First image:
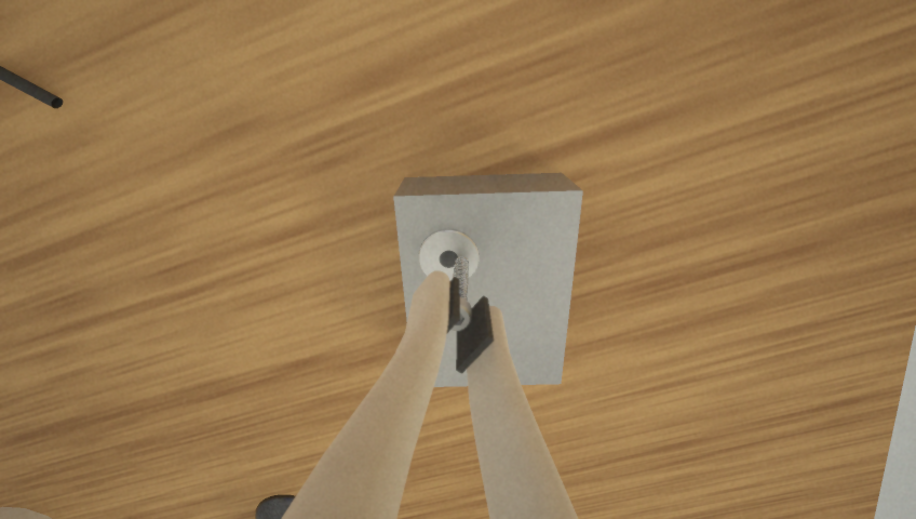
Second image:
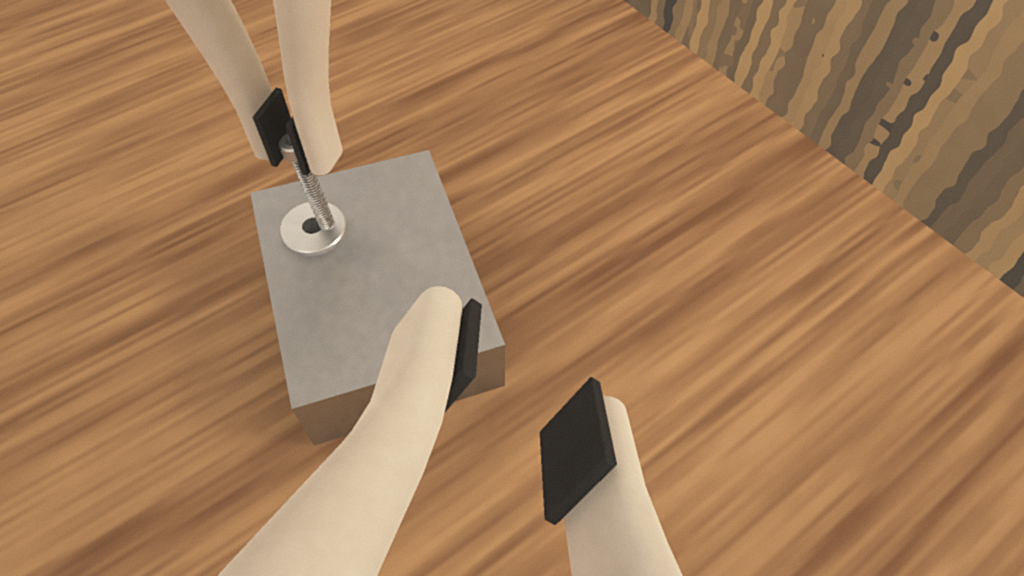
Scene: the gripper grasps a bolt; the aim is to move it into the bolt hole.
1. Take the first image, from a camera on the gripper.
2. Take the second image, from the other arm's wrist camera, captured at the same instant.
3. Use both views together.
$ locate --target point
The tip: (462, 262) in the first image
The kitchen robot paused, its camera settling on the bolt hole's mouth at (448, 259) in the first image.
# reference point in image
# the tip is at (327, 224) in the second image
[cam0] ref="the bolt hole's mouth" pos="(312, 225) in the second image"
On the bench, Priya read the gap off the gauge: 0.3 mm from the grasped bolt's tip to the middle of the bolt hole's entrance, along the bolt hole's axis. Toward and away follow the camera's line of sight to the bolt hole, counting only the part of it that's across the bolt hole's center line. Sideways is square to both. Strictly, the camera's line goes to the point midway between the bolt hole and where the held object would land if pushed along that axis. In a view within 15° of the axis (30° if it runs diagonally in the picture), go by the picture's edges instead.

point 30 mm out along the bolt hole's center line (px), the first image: (446, 307)
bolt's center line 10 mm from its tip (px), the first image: (460, 275)
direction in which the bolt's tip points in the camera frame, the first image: [0.05, -0.39, 0.92]
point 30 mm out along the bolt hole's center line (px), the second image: (287, 156)
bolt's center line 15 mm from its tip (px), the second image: (313, 191)
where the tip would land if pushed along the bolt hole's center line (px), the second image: (327, 225)
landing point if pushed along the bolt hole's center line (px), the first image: (462, 262)
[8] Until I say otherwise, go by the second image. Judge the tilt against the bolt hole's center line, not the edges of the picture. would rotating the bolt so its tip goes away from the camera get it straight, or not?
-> yes
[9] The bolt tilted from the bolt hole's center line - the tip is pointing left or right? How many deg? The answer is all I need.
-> 3° right
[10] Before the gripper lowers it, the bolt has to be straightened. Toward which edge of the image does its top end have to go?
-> Right
